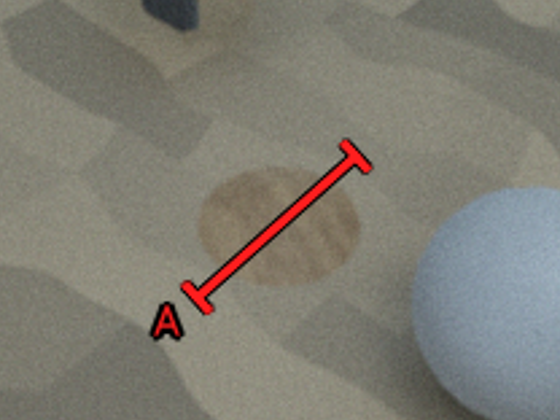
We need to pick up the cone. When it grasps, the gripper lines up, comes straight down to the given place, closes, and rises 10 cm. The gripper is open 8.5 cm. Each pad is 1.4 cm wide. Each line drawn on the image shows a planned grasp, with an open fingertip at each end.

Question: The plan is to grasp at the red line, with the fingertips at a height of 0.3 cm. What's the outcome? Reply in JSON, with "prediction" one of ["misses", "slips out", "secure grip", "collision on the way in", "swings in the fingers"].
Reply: {"prediction": "slips out"}
